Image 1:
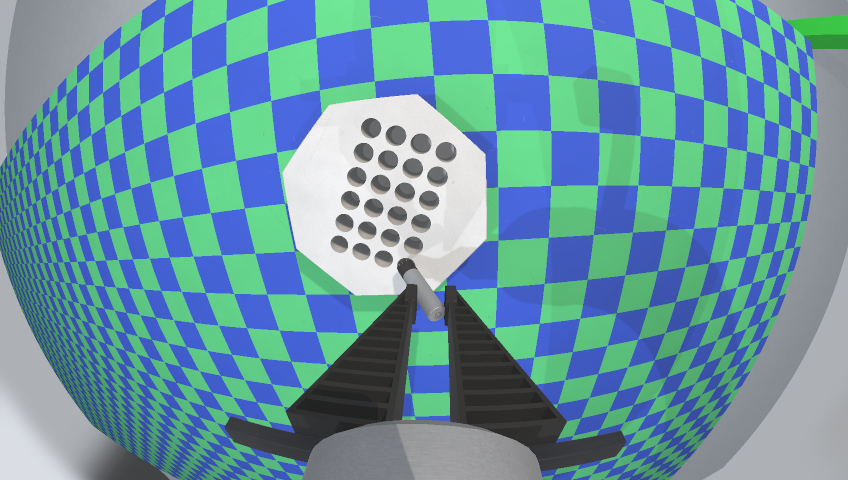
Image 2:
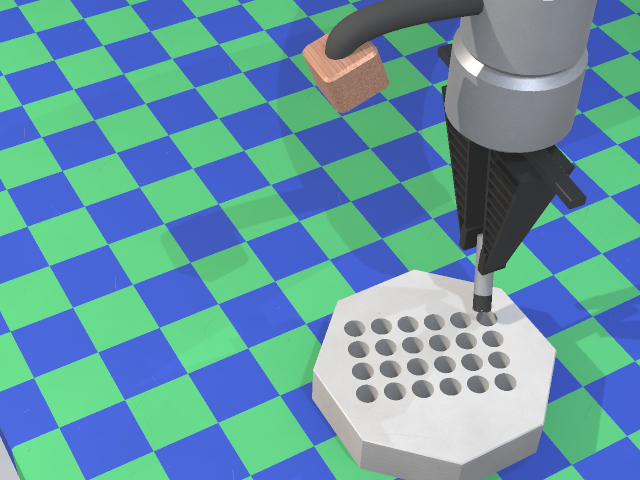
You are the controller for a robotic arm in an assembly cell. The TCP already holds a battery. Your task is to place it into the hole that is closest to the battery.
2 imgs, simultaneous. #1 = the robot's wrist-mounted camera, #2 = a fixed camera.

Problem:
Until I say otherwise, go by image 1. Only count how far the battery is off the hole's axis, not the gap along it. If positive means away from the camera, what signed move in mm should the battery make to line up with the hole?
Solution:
+4.6 mm

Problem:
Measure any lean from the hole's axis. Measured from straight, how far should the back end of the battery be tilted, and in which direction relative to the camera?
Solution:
8°, toward the camera

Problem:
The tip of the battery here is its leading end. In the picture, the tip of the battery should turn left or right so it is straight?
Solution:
right

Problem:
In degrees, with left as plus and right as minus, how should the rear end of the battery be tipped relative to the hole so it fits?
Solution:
+30°
